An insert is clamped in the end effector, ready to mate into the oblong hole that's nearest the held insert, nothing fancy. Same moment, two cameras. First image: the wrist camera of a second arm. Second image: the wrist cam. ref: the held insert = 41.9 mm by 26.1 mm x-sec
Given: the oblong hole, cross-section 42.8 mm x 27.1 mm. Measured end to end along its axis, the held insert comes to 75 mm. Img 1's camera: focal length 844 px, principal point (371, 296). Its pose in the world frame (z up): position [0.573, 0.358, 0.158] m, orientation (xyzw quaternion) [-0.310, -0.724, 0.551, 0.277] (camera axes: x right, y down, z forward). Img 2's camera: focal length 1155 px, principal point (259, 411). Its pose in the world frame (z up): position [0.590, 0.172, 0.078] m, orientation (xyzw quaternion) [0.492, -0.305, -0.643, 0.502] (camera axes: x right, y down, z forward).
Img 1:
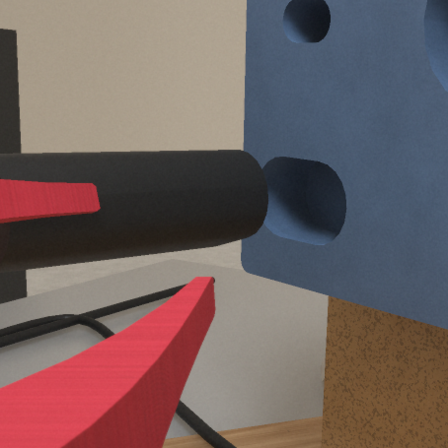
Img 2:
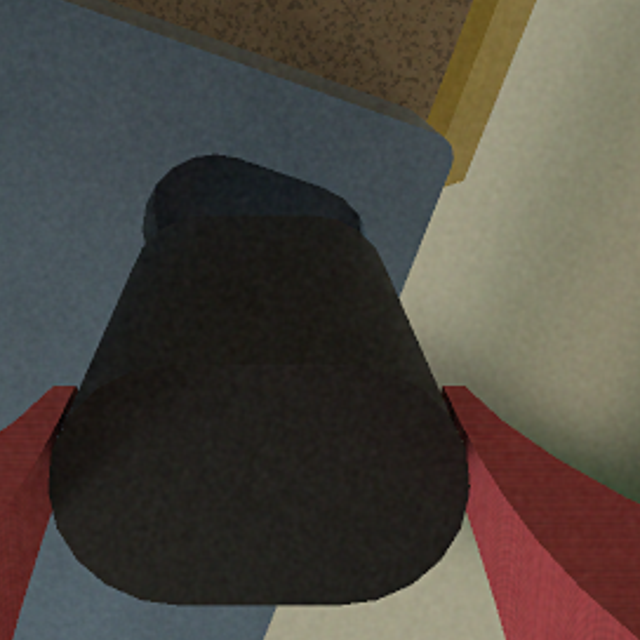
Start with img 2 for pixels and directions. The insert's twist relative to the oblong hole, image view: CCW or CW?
CCW
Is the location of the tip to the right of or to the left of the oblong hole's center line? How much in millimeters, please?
0 mm
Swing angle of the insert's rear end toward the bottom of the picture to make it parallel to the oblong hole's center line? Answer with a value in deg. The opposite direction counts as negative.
0
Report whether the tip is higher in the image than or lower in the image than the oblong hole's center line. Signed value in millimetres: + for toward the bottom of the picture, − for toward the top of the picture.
2
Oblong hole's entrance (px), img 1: (299, 200)
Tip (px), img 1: (222, 199)
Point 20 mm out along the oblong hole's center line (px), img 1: (252, 204)
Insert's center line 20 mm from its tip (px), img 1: (166, 203)
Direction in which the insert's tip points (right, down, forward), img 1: [0.66, -0.14, 0.73]
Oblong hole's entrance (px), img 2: (256, 242)
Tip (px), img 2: (259, 296)
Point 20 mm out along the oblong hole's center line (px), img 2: (256, 268)
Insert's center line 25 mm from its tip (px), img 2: (259, 341)
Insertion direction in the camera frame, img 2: [0.00, -0.35, 0.94]
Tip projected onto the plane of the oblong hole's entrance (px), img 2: (259, 253)
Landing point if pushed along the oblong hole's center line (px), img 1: (297, 194)
